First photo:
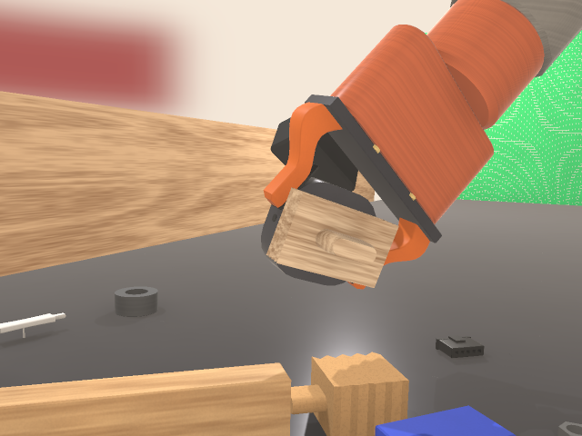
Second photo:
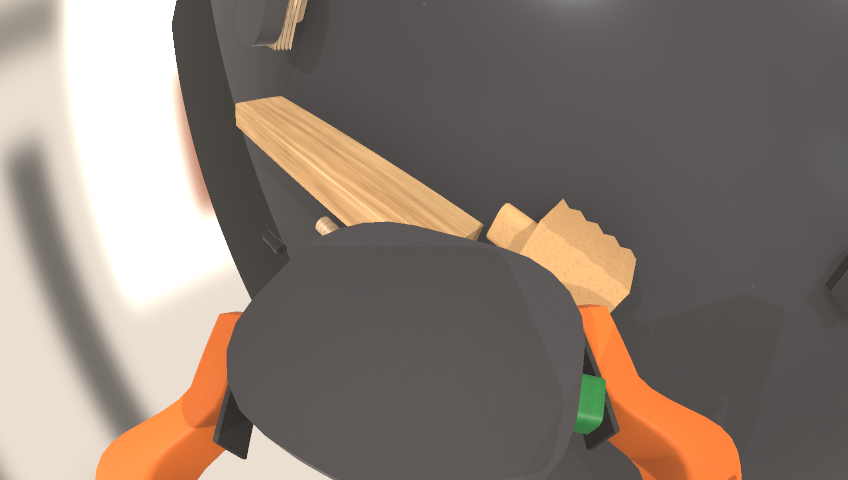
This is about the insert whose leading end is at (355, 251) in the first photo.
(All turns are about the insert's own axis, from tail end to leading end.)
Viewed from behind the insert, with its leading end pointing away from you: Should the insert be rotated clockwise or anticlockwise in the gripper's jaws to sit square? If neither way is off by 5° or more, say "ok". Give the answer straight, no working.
Anticlockwise
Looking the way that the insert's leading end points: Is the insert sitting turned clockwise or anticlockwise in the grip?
Clockwise
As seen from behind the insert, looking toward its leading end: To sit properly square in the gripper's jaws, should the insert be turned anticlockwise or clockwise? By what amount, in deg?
25° anticlockwise
